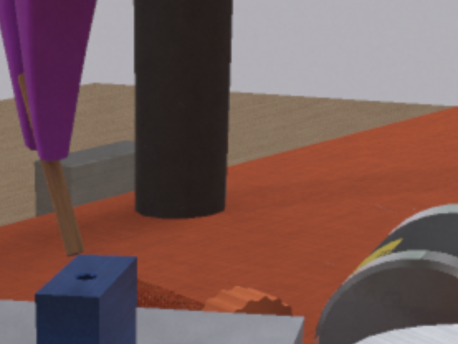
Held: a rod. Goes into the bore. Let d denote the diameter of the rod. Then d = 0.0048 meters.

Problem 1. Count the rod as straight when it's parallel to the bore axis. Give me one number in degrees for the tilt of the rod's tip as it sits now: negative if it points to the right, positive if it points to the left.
-14.5°
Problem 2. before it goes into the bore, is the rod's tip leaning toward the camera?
yes
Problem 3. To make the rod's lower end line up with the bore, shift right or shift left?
Right
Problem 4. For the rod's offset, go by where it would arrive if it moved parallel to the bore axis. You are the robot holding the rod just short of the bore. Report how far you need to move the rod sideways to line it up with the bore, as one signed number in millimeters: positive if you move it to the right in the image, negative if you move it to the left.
+2.4 mm
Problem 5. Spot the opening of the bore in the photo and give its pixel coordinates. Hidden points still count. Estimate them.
[85, 276]
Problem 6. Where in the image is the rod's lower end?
[76, 254]
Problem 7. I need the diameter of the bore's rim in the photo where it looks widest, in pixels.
20 px
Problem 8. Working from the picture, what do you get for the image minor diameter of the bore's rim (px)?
6 px
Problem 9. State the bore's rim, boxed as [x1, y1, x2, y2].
[75, 273, 95, 279]
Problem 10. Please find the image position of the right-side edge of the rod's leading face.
[85, 251]
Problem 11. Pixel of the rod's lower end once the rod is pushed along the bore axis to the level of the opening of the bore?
[76, 276]
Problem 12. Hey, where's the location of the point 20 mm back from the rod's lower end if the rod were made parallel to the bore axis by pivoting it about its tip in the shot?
[74, 176]
